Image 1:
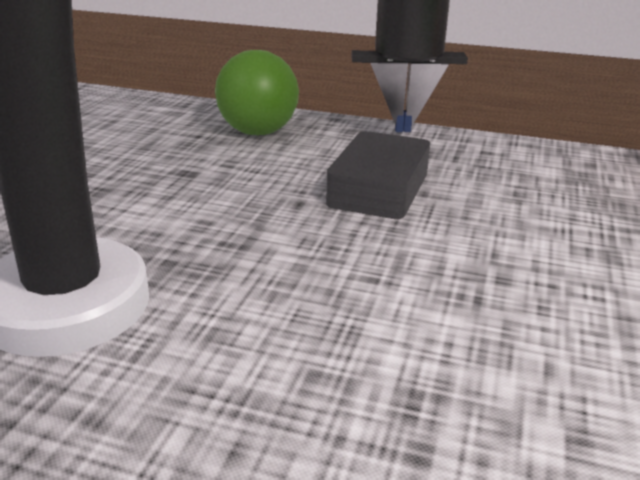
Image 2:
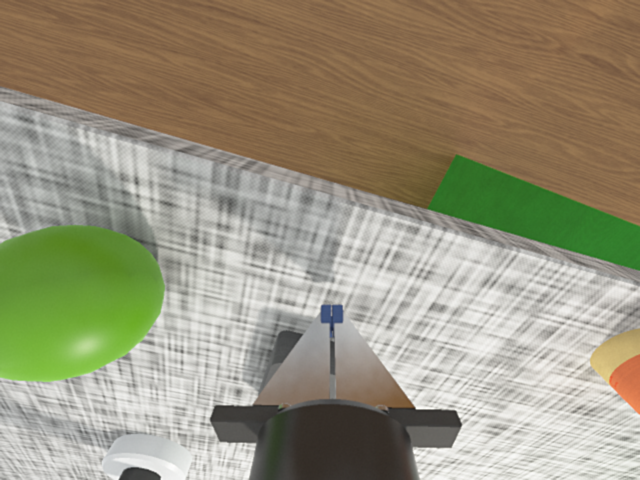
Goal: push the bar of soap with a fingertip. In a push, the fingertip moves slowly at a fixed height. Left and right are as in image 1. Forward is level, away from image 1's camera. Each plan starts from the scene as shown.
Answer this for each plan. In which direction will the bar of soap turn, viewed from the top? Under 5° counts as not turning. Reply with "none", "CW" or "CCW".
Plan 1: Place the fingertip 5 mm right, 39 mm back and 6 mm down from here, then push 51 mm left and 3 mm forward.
CCW
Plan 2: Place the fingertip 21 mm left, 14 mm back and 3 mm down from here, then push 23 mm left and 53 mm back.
CCW
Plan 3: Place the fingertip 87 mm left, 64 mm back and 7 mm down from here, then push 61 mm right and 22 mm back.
none
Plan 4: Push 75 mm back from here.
CW
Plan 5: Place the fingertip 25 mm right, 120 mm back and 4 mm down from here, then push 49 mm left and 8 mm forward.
CW
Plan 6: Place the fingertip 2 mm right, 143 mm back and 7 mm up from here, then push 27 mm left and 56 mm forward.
CW
